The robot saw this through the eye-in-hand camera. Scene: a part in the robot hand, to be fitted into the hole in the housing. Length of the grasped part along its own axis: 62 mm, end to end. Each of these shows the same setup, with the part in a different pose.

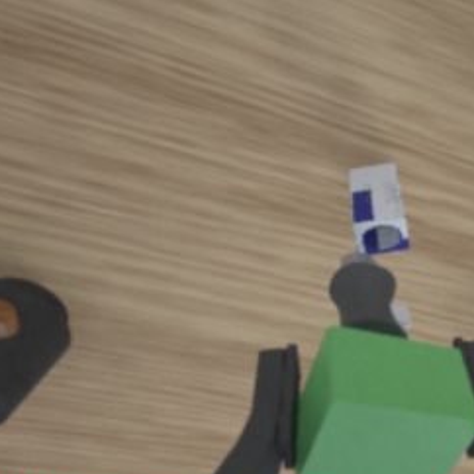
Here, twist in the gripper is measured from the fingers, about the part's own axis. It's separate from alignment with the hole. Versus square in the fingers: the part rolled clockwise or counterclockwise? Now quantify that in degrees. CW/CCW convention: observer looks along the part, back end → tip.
Clockwise, 19 degrees

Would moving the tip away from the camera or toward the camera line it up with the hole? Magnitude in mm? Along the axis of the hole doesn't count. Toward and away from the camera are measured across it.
Toward, 5.0 mm

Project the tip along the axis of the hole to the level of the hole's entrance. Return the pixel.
(358, 256)

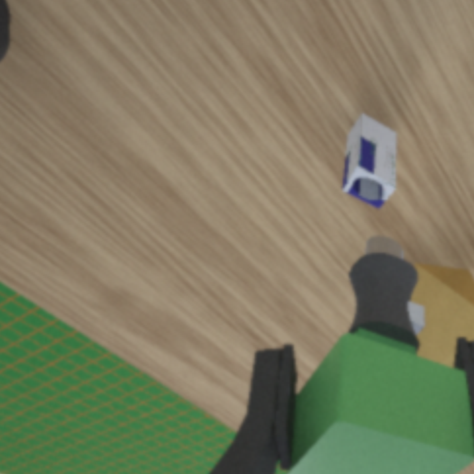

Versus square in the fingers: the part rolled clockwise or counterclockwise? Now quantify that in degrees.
Clockwise, 27 degrees

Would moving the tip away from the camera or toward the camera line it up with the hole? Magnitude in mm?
Away, 9.5 mm

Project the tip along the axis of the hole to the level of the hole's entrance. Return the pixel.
(387, 164)
